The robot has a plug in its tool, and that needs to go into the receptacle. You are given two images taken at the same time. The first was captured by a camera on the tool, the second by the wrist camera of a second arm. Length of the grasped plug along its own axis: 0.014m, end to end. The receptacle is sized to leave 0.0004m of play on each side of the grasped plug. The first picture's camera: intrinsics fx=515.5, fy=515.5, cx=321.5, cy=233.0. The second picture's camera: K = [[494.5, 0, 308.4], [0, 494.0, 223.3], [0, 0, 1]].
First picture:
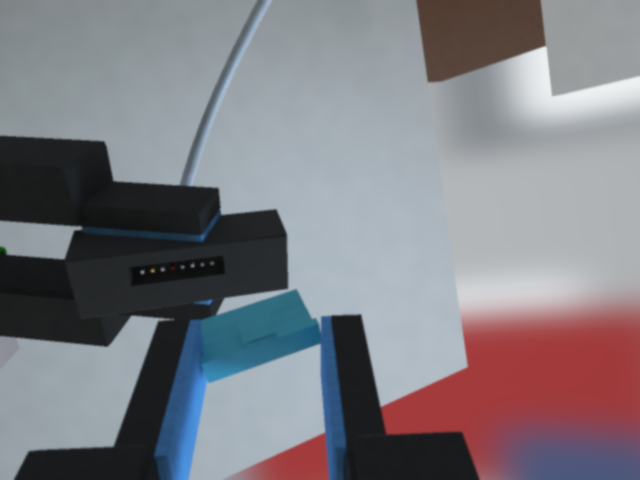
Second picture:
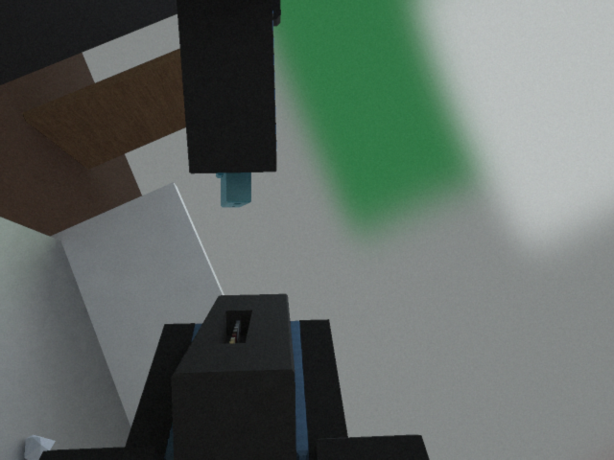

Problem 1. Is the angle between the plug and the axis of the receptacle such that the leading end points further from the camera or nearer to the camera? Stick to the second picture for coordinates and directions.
nearer
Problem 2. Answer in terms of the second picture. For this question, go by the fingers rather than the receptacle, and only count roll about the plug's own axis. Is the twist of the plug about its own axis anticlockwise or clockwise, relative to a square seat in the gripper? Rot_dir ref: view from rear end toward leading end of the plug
anticlockwise
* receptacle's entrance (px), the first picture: (177,270)
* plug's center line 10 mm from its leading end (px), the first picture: (259,340)
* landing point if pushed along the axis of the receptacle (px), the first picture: (237,260)
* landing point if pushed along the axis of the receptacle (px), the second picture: (236,306)
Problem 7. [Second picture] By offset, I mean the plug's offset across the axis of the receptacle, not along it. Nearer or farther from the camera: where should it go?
nearer
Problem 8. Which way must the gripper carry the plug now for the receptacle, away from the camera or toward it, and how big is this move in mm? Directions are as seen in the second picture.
Toward the camera, 15.4 mm.
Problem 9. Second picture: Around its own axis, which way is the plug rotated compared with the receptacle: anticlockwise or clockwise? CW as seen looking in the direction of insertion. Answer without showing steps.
anticlockwise
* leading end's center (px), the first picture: (249,312)
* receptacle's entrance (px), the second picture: (234,324)
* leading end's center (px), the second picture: (234,205)
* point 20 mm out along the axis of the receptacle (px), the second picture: (232,222)
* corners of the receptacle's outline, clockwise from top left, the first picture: (127,267), (223,255), (225,274), (131,286)
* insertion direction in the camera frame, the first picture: [-0.26, -0.47, 0.85]
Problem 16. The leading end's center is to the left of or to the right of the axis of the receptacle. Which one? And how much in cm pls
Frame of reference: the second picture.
right, 0.06 cm
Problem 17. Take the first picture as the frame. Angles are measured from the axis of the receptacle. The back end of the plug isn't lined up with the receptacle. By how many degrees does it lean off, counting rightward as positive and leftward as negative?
+4°
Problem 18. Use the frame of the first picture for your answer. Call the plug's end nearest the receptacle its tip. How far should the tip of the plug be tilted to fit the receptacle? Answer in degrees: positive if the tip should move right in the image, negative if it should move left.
+4°
